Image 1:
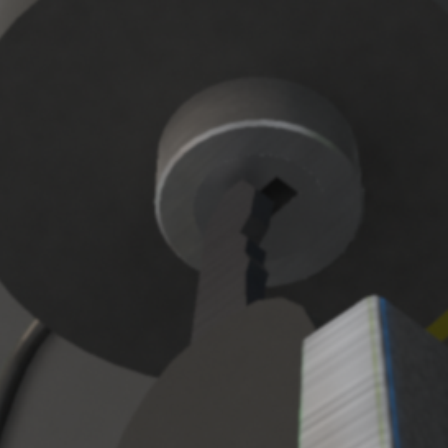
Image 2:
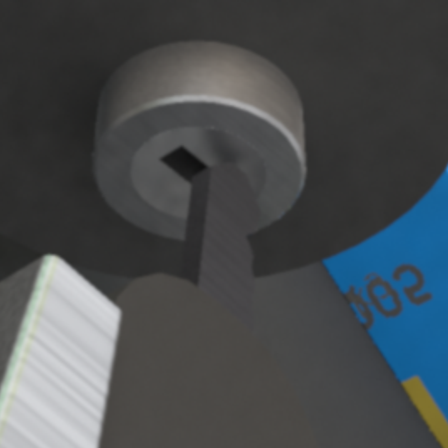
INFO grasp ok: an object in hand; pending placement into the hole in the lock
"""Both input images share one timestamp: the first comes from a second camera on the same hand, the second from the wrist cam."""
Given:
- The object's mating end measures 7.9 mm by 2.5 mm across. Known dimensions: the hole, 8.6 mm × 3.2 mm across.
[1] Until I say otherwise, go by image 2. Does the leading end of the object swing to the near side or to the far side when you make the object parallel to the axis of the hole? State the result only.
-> near side
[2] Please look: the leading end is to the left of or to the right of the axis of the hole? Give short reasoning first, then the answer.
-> Leading end at [230, 174], hole at [198, 174]
Gap along the axis ≈ 1.2 mm
Pushed straight in, it lands at [230, 165]
Its miss has a component of 31.8 px right
Scale that way ≈ 9.82 px/mm
Offset = 31.8 / 9.82 = 3.2 mm
Answer: right
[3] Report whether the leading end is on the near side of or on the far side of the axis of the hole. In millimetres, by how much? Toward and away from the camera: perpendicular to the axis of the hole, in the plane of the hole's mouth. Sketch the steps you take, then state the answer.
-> Image 2: leading end at [230, 174], hole at [198, 174]
Image 1: leading end at [243, 192], hole at [259, 208]
Let g be the gap along the axis, d the offset away from image 2's camera, and s the offset to the right in image 2
s ≈ 3.2 mm
In image 2 it looks -0.1 mm out along the axis: 0.75 g + 0.66 d - 0.01 s = -0.1
In image 1 it looks -1.6 mm across the axis (right is positive): 1.0 d - 0.06 s = -1.6
Solving: g = 1.1 mm, d = -1.4 mm
Answer: near side, 1.4 mm
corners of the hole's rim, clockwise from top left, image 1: [220, 224], [276, 175], [299, 192], [243, 240]
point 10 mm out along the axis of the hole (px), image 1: [262, 275]
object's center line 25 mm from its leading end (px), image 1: [223, 394]
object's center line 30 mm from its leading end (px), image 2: [206, 431]
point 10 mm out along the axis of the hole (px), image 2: [196, 254]
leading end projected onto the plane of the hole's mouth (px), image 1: [243, 184]
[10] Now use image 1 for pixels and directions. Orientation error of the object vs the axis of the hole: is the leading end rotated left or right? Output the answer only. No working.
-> right
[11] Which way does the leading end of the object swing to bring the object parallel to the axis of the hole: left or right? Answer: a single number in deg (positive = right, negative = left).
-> -5
